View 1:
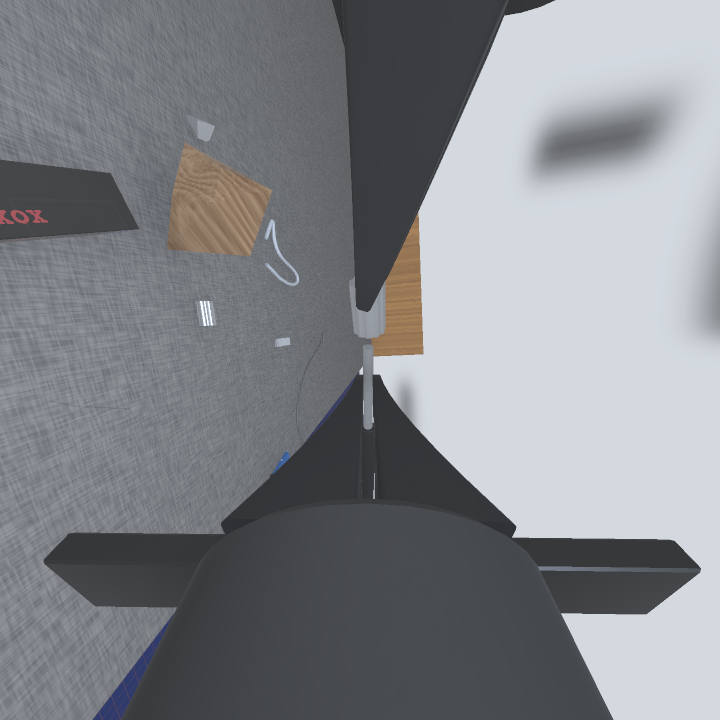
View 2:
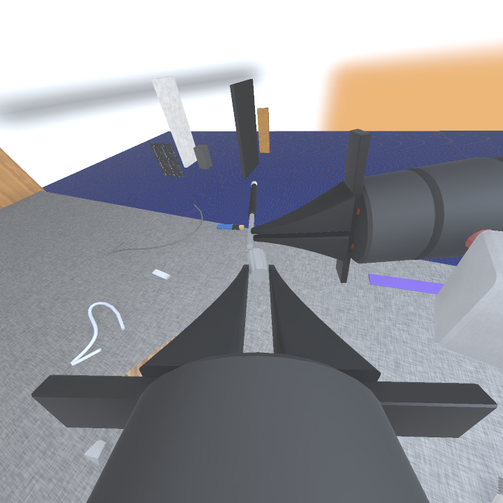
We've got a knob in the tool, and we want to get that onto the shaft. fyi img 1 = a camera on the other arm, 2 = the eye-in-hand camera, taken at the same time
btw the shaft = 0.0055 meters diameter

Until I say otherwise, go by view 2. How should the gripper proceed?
Tilt the knob's rear end 7.7° to the left, pivoting on its leading end. Move the knob 6 mm to the left and 2 mm further from the camera. Then push it straight on.
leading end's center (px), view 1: (369, 329)
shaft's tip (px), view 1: (368, 347)
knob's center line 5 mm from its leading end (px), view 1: (368, 319)
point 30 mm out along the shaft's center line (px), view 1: (368, 287)
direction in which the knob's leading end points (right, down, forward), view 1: [0.06, 0.77, 0.64]
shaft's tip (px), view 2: (249, 246)
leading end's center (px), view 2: (256, 254)
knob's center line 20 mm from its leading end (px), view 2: (259, 272)
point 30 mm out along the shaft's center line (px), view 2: (248, 271)
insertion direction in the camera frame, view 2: [0.02, -0.63, 0.77]
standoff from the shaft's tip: 13 mm
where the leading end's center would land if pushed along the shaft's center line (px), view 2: (256, 244)
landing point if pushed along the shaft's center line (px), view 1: (369, 353)
